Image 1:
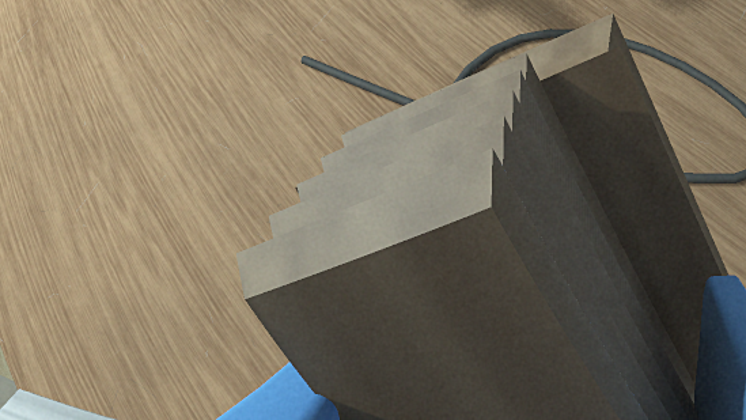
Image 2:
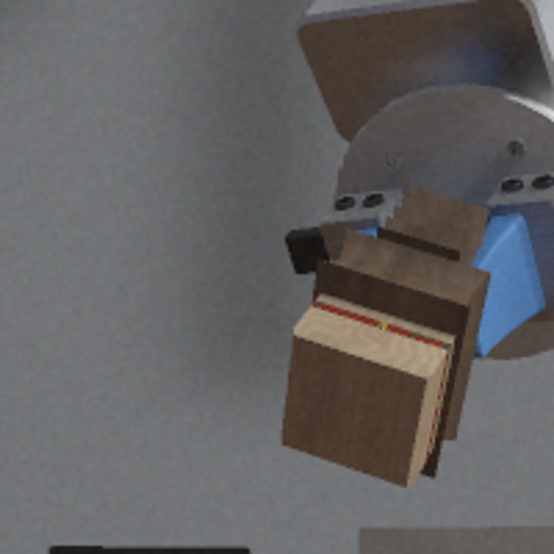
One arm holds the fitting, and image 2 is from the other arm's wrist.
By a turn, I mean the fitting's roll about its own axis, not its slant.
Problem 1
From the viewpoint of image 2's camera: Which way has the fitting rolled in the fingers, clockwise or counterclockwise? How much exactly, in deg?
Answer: 24° clockwise

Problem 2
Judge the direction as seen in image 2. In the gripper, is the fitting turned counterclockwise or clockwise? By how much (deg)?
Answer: 24° clockwise
